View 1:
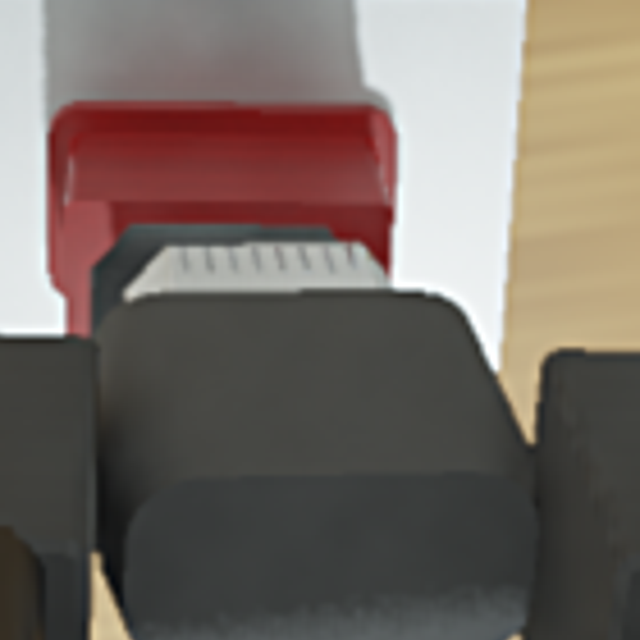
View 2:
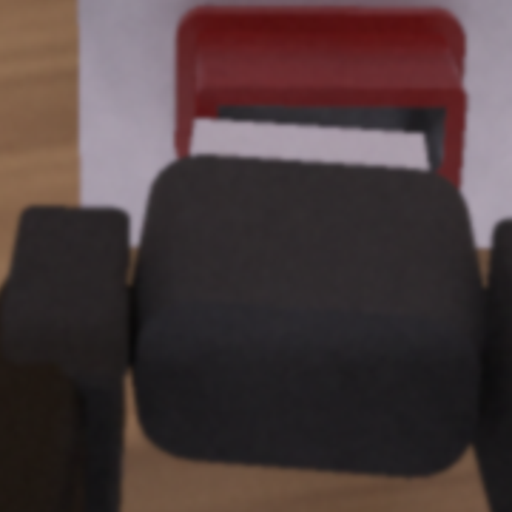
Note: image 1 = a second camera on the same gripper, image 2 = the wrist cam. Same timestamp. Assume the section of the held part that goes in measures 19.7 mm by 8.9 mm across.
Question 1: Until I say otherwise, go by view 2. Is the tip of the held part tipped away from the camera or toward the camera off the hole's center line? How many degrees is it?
1 deg away
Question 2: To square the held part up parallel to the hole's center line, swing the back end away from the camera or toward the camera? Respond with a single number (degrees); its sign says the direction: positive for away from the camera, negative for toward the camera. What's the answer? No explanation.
1
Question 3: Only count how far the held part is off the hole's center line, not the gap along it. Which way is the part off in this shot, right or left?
It's off to the left.
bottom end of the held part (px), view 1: (261, 299)
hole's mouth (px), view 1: (226, 283)
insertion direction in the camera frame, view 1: [-0.01, -0.30, 0.95]
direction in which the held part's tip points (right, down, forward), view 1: [-0.09, -0.31, 0.95]
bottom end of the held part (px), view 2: (305, 171)
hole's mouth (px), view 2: (330, 154)
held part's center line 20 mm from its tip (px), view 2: (305, 304)
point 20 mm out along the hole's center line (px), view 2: (355, 282)
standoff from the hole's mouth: 2.7 mm
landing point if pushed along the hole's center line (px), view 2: (303, 156)
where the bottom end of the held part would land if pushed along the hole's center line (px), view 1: (259, 280)
